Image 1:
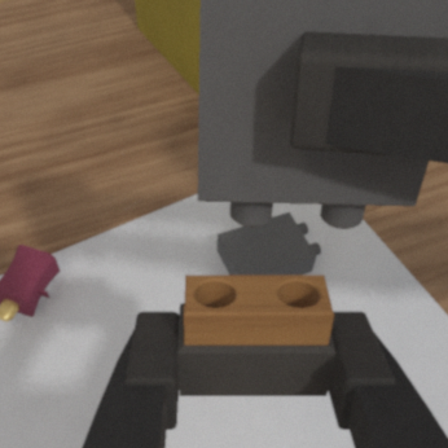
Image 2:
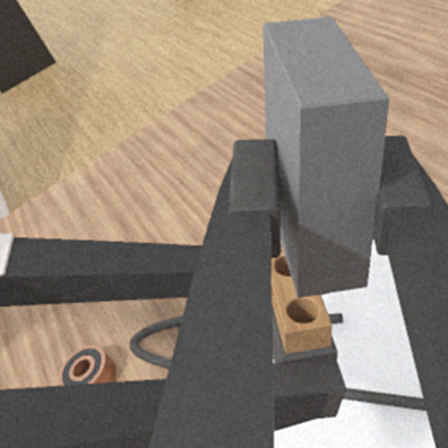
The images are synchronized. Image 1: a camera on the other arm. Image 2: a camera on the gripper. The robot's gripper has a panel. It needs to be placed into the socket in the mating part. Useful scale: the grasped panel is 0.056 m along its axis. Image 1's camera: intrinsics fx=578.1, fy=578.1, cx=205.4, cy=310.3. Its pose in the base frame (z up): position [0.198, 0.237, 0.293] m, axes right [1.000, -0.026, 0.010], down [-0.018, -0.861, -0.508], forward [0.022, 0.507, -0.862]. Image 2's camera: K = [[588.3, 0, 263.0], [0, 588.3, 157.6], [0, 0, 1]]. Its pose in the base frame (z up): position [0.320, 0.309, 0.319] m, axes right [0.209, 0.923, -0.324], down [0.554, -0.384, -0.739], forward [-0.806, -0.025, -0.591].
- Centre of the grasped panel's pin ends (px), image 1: [295, 218]
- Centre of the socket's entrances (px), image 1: [257, 292]
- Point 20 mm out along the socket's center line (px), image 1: [263, 207]
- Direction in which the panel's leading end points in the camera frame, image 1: [-0.02, 0.75, 0.67]
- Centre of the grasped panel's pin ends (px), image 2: [311, 259]
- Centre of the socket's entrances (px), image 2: [295, 286]
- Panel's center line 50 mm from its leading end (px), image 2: [317, 83]
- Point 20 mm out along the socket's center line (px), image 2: [296, 232]
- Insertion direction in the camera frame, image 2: [0.03, 0.82, 0.57]
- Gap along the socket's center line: 16.1 mm
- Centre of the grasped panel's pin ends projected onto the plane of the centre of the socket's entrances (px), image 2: [310, 302]
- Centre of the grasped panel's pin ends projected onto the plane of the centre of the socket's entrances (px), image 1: [287, 284]

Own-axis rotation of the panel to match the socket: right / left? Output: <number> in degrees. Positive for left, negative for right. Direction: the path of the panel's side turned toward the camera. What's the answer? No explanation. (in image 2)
0

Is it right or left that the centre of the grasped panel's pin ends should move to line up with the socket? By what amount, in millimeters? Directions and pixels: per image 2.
Left, 4.1 mm

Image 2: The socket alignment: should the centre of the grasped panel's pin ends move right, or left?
Left

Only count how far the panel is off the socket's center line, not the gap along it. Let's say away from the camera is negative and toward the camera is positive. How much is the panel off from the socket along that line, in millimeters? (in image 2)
+5.6 mm

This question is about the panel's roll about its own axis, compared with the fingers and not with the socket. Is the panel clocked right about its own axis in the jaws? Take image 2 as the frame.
Yes

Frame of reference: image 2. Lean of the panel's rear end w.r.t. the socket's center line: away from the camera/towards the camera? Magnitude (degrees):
Towards, 1°

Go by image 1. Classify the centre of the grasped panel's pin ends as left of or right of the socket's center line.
Right

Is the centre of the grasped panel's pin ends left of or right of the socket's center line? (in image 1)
Right
